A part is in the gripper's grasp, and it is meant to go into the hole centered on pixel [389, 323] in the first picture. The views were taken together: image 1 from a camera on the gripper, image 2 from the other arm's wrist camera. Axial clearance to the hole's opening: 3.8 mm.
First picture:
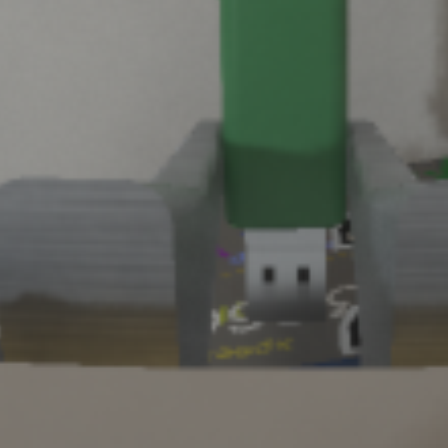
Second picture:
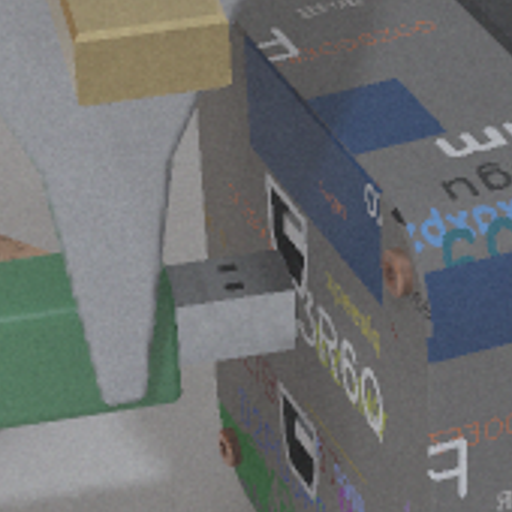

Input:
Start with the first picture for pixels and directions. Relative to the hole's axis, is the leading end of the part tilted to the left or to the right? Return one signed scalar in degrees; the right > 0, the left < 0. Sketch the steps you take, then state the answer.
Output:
Leading end at (286, 305)
30 mm back along its center line: (284, 31)
If it were straight, that would be at (230, 36)
The difference has a component of 53.2 px to the right
At about 10.38 px/mm, that's 53.2 / 10.38 = 5.1 mm
Its back end leans asin(5.1 / 30) = 10° that way, so its leading end points to the left
So: -10
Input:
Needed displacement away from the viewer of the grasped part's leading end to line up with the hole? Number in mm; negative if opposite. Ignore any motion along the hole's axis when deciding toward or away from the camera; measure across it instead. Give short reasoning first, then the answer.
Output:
The first picture: leading end at (286, 305), hole at (389, 323)
The second picture: leading end at (290, 301), hole at (288, 239)
Let g be the gap along the axis, d the offset away from the first picture's camera, and s the offset to the right in the first picture
s ≈ -10.4 mm
In the first picture it looks 3.5 mm out along the axis: 0.86 g + 0.51 d + 0.03 s = 3.5
In the second picture it looks 5.9 mm across the axis (down is positive): 0.88 d - 0.48 s = 5.9
Solving: g = 3.8 mm, d = 1.0 mm
So: -1.0
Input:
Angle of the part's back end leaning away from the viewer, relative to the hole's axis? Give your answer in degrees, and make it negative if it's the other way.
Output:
-1
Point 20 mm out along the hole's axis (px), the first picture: (360, 152)
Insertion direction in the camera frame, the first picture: [0.18, 0.95, 0.26]
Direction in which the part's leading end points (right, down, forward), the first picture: [0.01, 0.96, 0.27]
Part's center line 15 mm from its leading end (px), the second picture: (138, 324)
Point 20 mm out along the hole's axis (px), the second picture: (98, 285)
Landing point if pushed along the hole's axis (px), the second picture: (327, 292)
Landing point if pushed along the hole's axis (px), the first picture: (292, 336)
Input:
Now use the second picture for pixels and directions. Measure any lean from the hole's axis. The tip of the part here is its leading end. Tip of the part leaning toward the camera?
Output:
Yes
